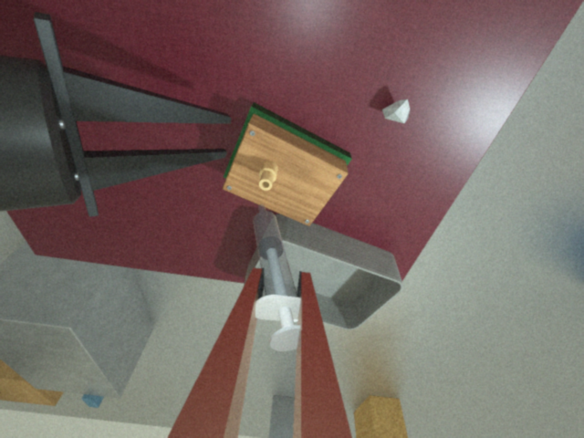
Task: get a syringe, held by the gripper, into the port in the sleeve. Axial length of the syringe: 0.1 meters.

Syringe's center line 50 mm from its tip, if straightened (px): [249, 258]
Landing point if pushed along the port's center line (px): [266, 186]
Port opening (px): [265, 184]
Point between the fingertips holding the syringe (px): [281, 280]
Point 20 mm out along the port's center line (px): [261, 199]
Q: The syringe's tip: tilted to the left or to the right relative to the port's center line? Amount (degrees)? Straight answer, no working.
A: Left, 15.0°
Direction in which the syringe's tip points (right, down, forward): [-0.21, -0.62, 0.76]
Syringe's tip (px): [261, 206]
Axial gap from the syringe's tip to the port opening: 26.8 mm
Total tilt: 15.5°
